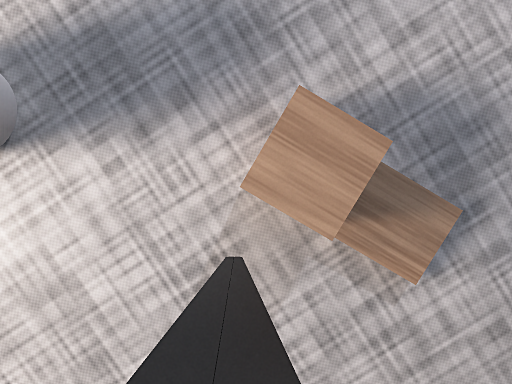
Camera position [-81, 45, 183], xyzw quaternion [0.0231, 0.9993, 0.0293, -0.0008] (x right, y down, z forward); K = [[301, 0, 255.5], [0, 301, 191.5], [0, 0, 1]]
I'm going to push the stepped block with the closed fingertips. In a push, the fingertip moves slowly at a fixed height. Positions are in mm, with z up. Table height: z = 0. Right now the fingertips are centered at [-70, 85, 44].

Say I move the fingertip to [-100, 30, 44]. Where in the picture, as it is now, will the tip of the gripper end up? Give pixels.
[293, 140]

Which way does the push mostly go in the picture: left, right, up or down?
up

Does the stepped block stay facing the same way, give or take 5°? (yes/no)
no

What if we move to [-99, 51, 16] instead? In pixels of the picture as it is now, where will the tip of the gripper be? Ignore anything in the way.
[287, 183]

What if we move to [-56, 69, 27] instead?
[209, 223]

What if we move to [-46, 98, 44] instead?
[185, 290]

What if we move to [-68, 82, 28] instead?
[232, 247]

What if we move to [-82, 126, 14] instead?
[262, 315]

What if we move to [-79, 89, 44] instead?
[254, 267]
